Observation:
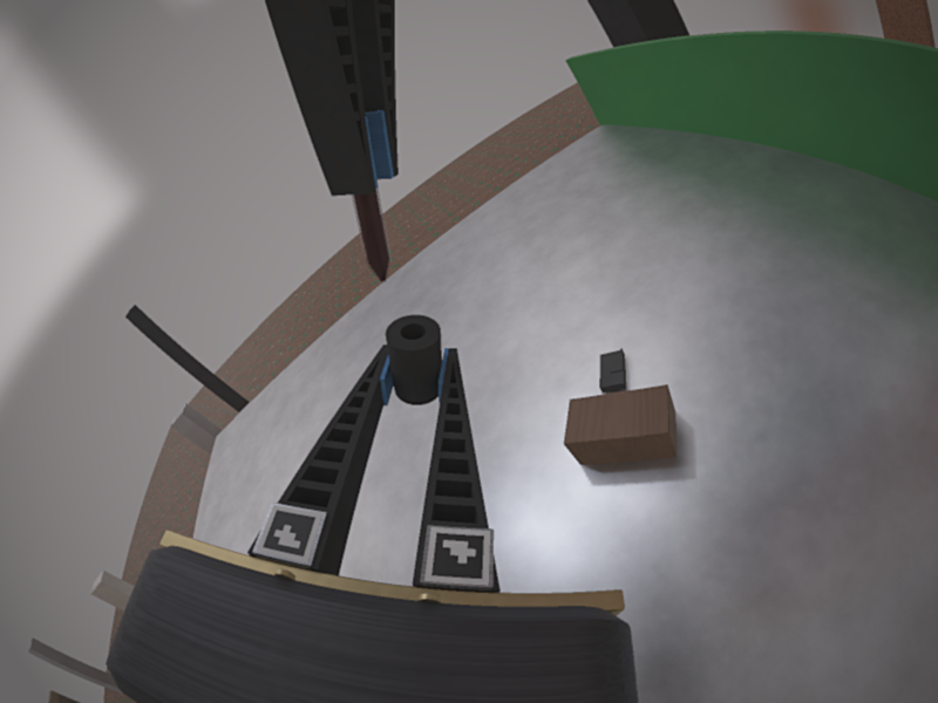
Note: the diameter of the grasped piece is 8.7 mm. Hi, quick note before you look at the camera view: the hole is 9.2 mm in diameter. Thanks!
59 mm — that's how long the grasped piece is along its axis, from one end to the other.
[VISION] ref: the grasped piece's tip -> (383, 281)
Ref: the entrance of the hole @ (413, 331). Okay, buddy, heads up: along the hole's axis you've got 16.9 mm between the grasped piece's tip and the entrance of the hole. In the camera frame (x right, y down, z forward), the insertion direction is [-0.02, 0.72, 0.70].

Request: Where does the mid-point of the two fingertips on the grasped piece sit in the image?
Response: (366, 184)
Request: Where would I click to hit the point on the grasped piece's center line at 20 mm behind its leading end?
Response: (372, 230)
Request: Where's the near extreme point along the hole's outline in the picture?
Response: (414, 339)
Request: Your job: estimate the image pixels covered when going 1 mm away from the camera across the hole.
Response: 1.8
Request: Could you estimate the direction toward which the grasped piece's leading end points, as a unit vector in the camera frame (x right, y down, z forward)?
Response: [0.07, 0.74, 0.67]
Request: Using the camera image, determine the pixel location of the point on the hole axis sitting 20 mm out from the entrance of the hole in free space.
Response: (408, 285)
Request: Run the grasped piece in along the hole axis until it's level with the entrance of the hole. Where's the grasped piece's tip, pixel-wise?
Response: (388, 319)
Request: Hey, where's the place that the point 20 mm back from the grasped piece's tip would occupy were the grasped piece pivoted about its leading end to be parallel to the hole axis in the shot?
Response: (377, 230)
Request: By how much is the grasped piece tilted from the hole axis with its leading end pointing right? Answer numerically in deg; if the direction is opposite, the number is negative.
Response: 5
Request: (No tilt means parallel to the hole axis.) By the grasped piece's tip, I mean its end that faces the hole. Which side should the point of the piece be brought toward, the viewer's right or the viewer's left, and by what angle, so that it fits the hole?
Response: The viewer's left, 5°
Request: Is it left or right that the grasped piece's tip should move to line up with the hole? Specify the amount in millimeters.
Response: Right, 8.6 mm
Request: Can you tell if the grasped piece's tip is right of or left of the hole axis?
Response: Left
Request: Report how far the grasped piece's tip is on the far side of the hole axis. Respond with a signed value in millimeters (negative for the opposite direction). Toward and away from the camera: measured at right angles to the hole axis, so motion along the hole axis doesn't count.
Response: 9.1
